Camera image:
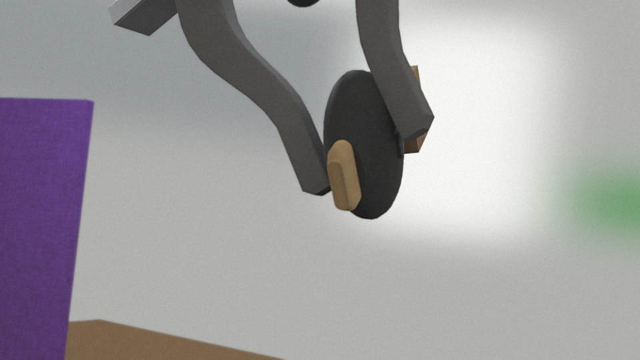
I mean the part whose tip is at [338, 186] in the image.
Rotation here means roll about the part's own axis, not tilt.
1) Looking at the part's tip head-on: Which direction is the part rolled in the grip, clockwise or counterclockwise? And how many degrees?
26° clockwise
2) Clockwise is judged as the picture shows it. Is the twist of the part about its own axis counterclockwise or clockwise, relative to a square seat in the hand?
Clockwise
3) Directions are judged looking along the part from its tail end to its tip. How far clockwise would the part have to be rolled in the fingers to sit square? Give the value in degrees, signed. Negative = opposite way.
+26
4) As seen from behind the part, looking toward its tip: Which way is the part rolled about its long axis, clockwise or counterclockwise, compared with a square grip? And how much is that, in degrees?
26° counterclockwise
